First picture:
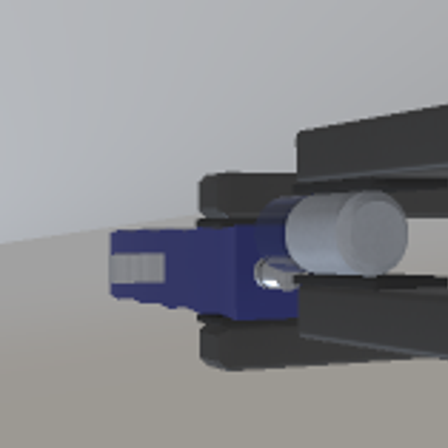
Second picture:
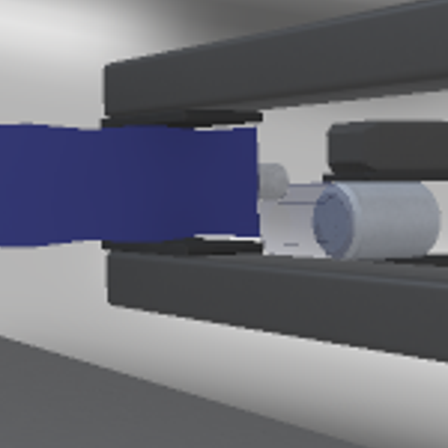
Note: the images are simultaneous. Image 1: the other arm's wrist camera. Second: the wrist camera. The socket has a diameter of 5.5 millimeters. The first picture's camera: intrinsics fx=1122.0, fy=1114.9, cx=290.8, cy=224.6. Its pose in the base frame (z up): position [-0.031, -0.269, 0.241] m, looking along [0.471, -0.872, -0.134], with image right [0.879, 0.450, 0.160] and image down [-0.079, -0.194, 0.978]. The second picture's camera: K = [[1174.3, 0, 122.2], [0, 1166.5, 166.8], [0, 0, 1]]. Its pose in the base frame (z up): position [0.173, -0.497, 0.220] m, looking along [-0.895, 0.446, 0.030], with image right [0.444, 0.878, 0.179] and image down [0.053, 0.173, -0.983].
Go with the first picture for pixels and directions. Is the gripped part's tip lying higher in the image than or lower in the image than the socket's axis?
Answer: Lower
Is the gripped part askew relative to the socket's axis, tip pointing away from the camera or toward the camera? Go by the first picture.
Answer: Toward
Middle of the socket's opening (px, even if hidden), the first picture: (287, 234)
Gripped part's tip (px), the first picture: (289, 273)
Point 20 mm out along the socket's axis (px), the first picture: (227, 234)
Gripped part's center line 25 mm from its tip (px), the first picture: (226, 269)
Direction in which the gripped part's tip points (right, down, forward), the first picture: [0.41, -0.01, -0.91]
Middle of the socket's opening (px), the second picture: (279, 224)
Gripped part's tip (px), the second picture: (278, 181)
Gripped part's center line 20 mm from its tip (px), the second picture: (148, 183)
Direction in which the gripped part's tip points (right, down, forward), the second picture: [0.86, -0.01, 0.50]
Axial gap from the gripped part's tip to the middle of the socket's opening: 0.3 mm
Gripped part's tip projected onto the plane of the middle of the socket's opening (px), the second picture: (280, 181)
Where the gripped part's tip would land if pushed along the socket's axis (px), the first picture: (290, 273)
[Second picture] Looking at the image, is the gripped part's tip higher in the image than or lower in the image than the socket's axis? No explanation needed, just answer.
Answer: Higher
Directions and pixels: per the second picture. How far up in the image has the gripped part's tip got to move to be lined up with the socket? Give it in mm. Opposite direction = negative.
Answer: -5.6
